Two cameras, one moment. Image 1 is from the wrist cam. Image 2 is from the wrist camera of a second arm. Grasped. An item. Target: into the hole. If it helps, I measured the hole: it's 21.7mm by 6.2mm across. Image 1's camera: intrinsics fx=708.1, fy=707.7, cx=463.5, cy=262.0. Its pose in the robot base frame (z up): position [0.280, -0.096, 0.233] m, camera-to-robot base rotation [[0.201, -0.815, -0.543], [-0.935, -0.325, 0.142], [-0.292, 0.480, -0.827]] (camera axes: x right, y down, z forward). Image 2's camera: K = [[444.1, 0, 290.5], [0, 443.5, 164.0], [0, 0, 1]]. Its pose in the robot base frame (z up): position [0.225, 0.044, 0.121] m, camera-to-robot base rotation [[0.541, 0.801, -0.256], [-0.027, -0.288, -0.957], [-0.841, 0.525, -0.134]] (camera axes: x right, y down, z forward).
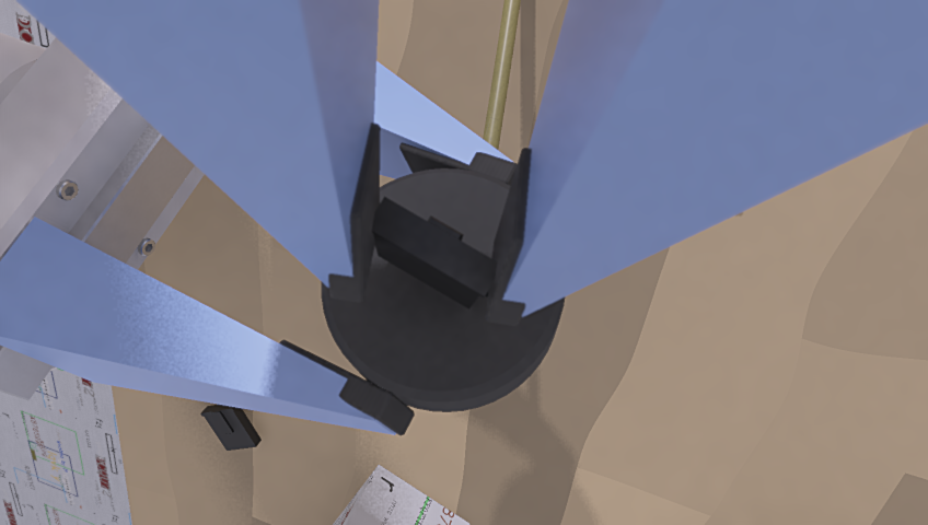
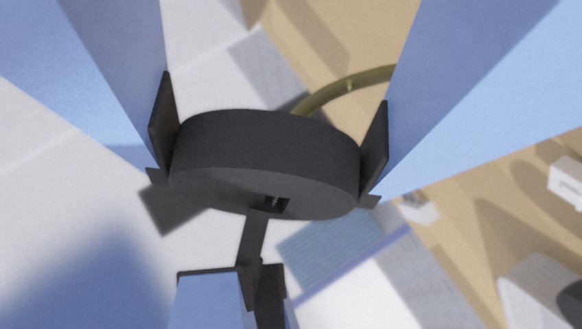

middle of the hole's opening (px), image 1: [454, 263]
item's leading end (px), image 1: [430, 271]
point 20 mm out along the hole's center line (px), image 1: [448, 226]
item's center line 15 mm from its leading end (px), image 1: [432, 257]
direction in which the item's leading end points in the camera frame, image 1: [-0.07, 0.17, 0.98]
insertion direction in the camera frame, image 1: [0.04, 0.34, 0.94]
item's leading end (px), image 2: [258, 209]
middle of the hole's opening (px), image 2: [274, 205]
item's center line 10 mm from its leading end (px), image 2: [249, 247]
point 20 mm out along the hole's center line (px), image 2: [265, 281]
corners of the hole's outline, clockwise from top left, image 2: [265, 195], [290, 198], [282, 214], [260, 211]
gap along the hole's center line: 2.3 mm
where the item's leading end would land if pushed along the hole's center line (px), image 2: [259, 201]
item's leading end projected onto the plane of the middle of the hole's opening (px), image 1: [431, 274]
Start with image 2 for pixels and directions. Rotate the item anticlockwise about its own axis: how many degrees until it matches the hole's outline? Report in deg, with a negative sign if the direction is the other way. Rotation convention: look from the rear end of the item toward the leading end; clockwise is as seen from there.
1
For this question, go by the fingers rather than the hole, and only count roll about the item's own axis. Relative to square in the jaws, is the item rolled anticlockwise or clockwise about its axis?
clockwise
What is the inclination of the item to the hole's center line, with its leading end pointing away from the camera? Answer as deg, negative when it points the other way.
-10
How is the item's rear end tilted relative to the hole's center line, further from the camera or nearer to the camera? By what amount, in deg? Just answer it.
10° further
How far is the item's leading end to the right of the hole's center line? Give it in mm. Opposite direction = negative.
-4.1
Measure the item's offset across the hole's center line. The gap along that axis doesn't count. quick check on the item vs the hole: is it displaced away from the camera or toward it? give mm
toward the camera, 3.2 mm
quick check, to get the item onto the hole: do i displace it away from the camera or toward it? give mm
away from the camera, 3.2 mm
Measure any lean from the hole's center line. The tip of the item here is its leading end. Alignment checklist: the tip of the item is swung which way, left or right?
right
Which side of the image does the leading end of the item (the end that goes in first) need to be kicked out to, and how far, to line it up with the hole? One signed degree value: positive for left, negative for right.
6°
